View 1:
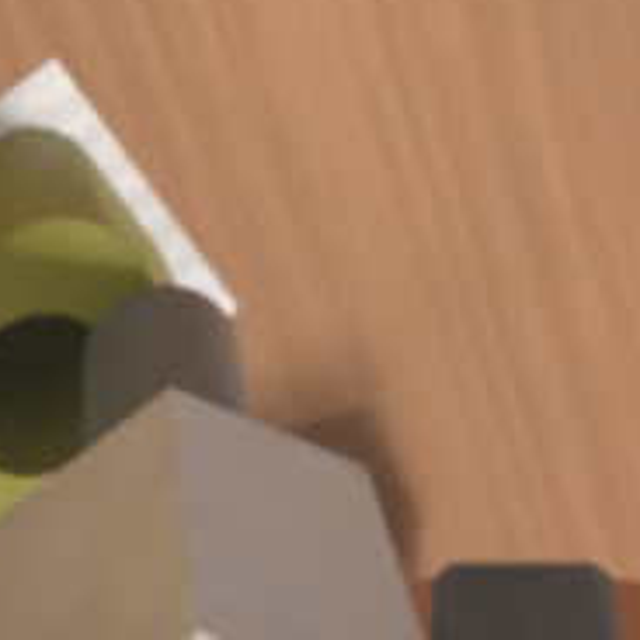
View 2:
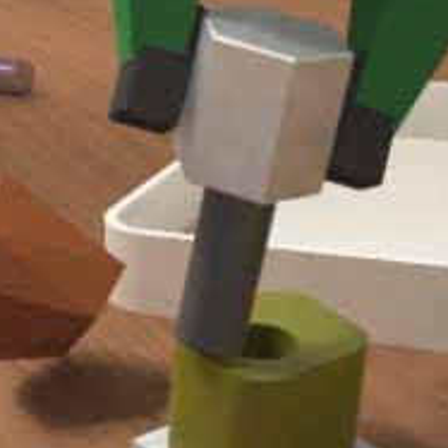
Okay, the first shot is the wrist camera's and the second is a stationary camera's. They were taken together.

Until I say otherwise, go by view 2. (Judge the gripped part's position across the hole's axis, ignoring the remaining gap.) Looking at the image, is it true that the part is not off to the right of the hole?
Yes
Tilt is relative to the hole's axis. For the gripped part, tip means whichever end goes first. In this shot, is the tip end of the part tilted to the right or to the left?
It's tilted to the left.
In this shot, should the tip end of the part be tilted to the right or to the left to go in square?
It should be tilted to the right.
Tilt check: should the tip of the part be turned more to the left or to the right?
right
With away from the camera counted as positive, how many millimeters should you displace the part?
3.5 mm
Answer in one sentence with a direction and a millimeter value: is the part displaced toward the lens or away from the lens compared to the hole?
It is displaced 3.5 mm toward the lens.
